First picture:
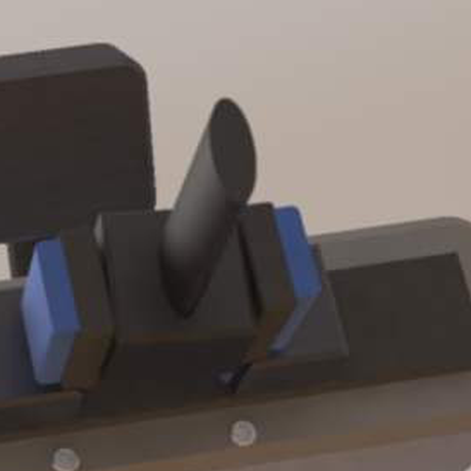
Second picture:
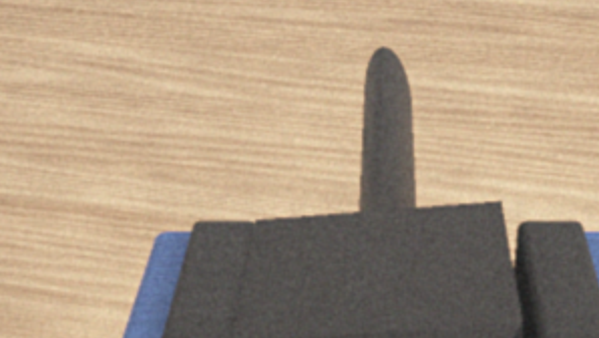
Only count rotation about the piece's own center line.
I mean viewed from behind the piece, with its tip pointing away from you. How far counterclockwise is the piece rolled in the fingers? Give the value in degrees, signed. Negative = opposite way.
5
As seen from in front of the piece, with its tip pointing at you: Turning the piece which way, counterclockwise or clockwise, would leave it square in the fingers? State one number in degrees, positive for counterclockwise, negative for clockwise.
5
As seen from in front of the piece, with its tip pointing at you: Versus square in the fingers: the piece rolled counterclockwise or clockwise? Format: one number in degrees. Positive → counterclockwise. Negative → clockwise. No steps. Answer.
-5
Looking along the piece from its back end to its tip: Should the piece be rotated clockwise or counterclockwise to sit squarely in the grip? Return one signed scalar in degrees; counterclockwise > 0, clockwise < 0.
-5
